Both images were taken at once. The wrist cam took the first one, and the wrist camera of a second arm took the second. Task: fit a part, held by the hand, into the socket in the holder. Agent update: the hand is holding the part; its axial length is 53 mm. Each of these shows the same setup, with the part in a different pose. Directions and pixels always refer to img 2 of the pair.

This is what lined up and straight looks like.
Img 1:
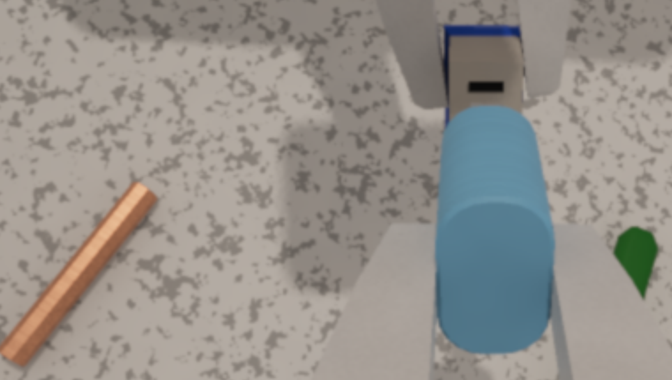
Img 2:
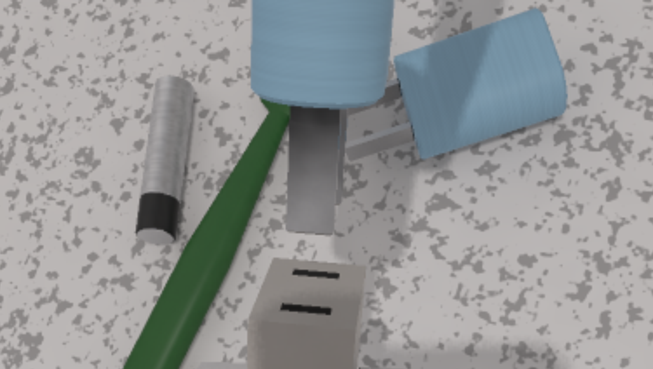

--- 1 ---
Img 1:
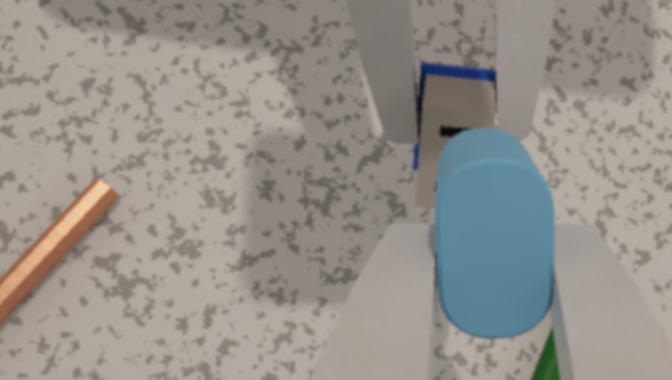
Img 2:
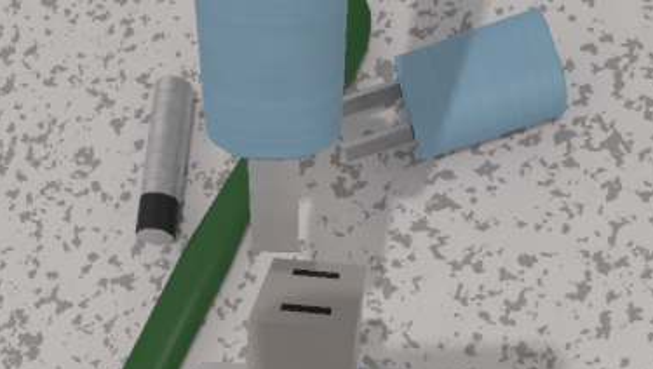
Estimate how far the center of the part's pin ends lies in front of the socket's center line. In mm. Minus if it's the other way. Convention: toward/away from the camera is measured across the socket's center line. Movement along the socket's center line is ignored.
0
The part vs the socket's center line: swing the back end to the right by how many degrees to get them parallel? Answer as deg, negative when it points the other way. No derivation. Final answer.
1.7
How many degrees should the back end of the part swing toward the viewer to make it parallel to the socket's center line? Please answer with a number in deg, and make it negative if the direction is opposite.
-16.2
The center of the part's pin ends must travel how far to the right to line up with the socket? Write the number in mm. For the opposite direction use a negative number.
5

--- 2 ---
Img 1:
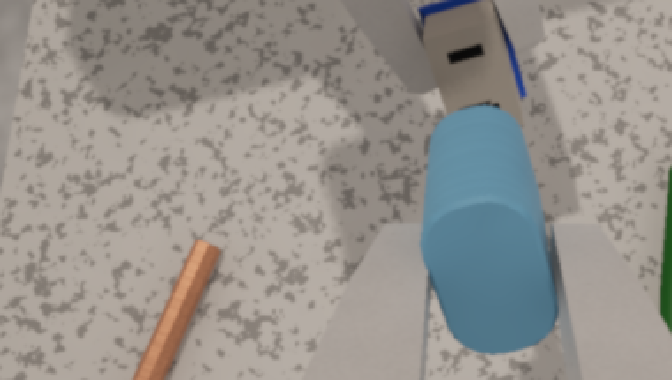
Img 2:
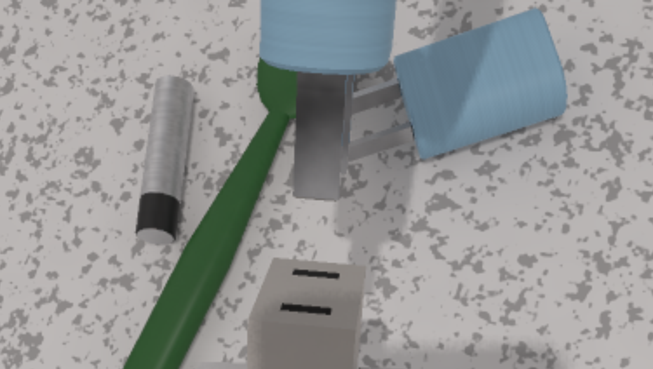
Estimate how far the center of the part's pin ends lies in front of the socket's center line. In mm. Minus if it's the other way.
-6
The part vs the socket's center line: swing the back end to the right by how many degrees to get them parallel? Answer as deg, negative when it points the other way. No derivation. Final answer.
0.0
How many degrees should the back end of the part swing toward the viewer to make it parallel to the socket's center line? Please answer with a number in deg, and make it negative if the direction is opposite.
0.0
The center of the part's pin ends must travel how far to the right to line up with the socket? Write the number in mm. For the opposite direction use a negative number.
-1

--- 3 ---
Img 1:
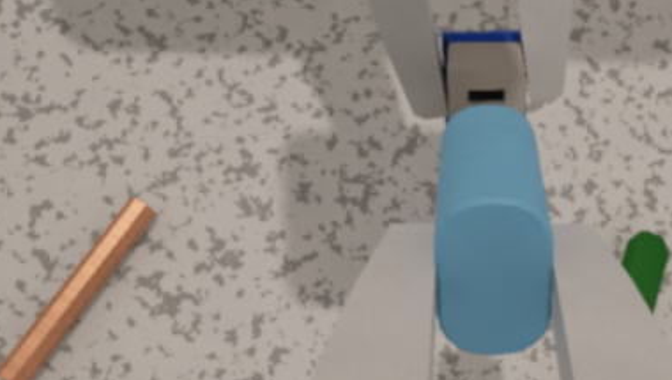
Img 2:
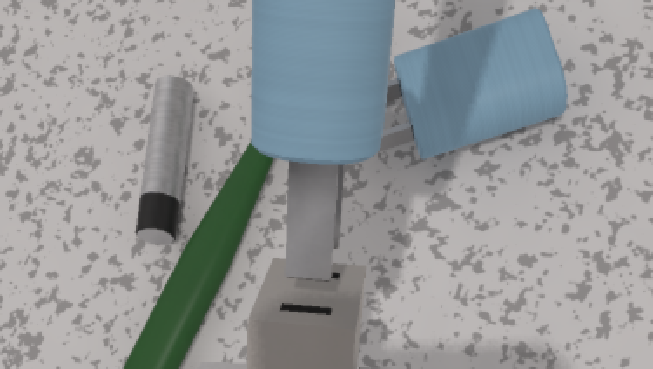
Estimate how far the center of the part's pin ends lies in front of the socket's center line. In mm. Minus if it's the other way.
0
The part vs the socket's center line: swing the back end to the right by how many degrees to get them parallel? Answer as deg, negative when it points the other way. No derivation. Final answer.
-0.1
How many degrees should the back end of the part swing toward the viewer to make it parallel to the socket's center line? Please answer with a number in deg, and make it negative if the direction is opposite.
0.3
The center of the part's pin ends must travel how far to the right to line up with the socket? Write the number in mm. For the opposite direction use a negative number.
0

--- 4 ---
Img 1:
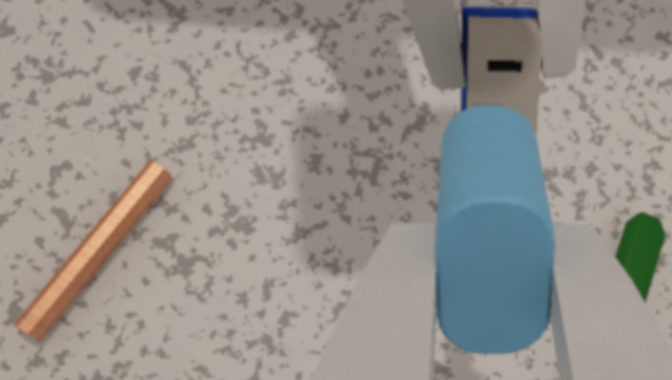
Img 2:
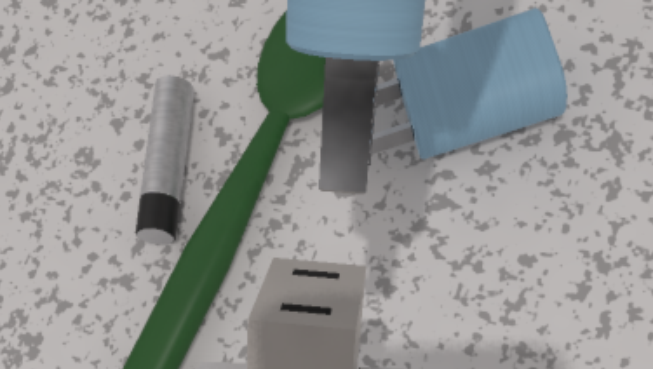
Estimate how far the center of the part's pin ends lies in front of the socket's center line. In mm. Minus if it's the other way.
-2
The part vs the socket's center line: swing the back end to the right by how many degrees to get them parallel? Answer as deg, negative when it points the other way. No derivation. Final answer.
0.0
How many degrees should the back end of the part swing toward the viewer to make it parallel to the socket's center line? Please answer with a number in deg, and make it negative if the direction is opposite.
0.0
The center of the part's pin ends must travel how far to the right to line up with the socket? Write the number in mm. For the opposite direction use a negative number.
-4
